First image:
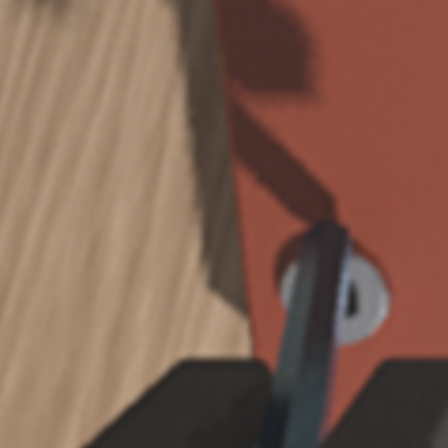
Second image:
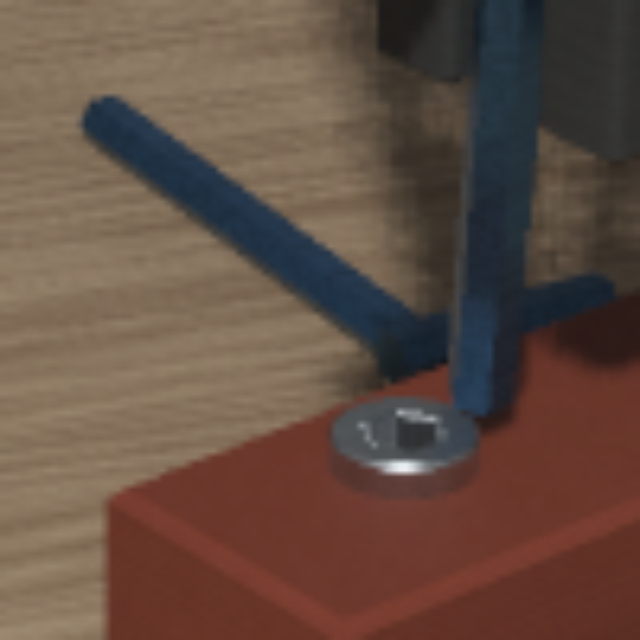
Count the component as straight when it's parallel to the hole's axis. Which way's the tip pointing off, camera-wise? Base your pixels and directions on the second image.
Away from the camera.
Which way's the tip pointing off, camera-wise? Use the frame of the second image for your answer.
Away from the camera.
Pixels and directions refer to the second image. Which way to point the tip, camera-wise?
Toward the camera.
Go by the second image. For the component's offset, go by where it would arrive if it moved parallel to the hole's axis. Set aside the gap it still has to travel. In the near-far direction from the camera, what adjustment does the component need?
Move it nearer the camera.
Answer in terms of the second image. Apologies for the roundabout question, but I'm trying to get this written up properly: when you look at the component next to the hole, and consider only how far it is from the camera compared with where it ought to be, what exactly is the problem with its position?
It's too far from the camera
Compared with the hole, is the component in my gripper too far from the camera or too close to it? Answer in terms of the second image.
It's too far from the camera.
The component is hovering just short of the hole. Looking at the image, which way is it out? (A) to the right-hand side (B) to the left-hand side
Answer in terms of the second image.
A
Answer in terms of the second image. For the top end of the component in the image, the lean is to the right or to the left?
right
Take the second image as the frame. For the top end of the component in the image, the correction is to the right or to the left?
left
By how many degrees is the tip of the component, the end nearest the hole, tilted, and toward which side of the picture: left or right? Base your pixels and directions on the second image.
2° to the left
